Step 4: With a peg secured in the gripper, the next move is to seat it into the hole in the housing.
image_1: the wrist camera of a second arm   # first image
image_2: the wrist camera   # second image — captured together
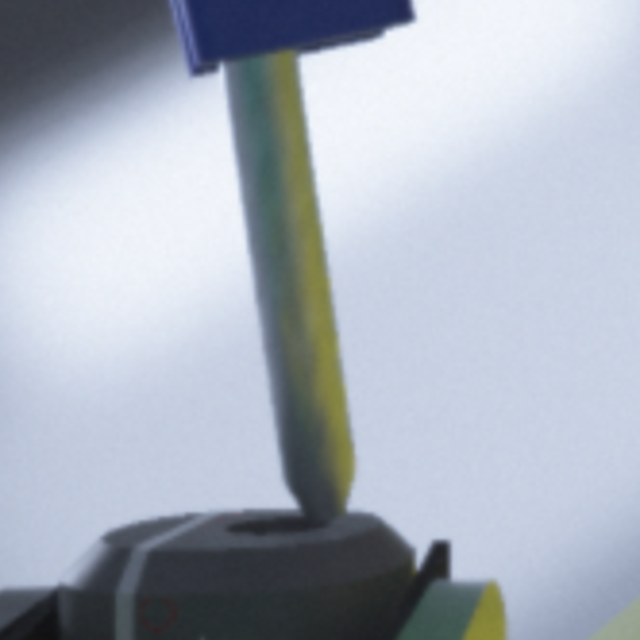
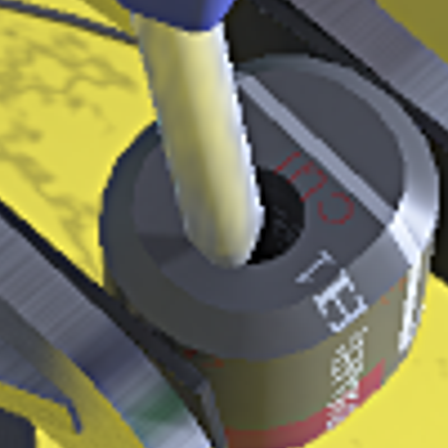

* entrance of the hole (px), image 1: (279, 525)
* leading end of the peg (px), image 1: (326, 513)
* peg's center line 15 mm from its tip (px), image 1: (287, 252)
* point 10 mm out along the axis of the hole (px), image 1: (280, 341)
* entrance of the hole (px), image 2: (250, 214)
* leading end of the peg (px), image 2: (230, 250)
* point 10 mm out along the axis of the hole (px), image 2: (252, 125)
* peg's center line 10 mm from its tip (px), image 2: (199, 119)
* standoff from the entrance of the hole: 0.5 mm
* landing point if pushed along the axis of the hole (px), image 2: (230, 254)
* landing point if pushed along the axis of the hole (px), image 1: (325, 521)

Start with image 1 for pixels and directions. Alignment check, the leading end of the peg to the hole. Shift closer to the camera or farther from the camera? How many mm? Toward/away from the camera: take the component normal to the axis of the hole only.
0.3 mm closer

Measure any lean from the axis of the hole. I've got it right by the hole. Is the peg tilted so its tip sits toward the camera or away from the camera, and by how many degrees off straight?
Tip away from the camera, 15°

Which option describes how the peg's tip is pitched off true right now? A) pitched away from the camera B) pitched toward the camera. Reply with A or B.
A

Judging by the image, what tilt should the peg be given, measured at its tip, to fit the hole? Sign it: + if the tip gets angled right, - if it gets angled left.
-8°

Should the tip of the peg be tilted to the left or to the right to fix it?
The tip should be tilted to the left.

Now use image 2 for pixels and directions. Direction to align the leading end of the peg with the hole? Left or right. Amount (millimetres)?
1.0 mm right

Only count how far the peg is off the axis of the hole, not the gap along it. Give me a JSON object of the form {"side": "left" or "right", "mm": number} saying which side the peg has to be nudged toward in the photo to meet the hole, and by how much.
{"side": "right", "mm": 1.0}
